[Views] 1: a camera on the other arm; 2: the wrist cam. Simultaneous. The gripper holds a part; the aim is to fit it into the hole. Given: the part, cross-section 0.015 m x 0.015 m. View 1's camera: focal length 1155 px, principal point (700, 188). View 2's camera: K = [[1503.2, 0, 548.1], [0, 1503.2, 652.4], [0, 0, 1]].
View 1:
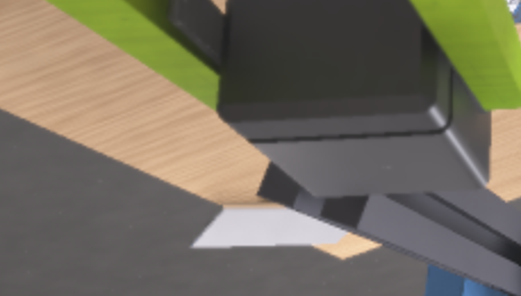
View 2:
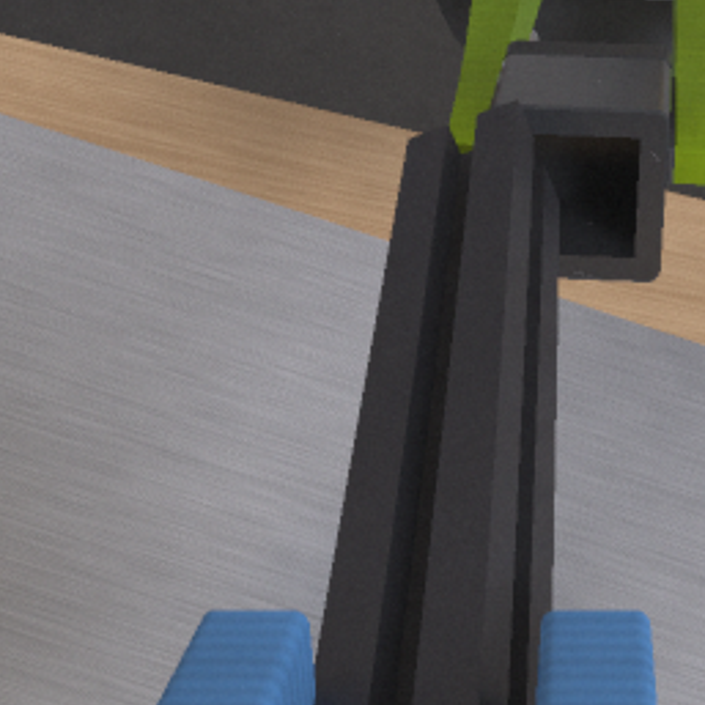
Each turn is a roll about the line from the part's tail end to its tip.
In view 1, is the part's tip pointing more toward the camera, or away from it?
Toward
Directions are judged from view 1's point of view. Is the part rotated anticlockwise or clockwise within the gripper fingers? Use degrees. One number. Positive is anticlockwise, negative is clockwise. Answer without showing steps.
-20
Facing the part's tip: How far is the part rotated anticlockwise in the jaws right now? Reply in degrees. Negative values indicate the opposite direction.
-20
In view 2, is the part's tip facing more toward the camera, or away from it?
Away
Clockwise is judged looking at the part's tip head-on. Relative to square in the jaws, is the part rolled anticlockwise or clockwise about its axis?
Clockwise
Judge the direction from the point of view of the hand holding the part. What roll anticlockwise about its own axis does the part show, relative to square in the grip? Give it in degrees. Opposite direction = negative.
20
